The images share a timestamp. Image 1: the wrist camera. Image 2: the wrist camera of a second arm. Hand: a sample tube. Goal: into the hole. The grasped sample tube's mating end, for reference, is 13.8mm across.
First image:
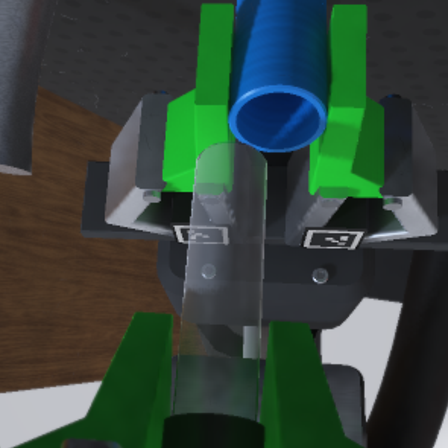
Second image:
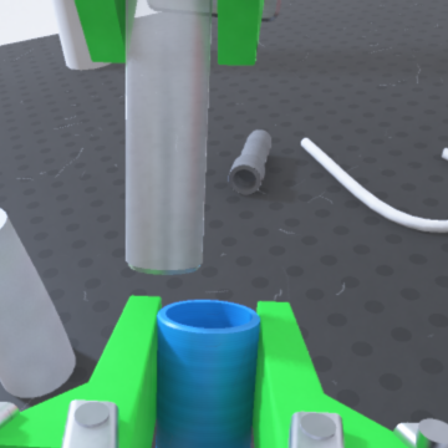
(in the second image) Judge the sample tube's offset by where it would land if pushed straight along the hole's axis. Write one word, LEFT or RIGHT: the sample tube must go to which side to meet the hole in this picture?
RIGHT

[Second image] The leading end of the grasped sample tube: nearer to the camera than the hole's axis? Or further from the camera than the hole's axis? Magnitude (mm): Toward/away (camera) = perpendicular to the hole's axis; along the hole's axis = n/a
Nearer, 0.5 mm

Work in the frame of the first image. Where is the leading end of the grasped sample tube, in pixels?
(231, 161)

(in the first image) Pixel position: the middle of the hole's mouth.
(277, 122)

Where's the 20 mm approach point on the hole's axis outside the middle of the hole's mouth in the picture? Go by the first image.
(274, 209)

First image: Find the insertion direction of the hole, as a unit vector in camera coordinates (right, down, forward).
[0.08, -0.91, 0.40]

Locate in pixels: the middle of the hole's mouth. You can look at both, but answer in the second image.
(208, 313)

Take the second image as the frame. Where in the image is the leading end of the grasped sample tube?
(164, 266)

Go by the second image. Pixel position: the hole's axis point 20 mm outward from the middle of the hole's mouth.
(213, 207)

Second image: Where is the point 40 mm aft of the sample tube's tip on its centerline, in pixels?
(168, 24)

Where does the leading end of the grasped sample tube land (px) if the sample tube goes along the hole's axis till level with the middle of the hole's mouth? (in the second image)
(163, 313)

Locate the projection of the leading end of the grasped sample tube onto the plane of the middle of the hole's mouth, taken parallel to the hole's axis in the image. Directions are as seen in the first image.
(234, 124)
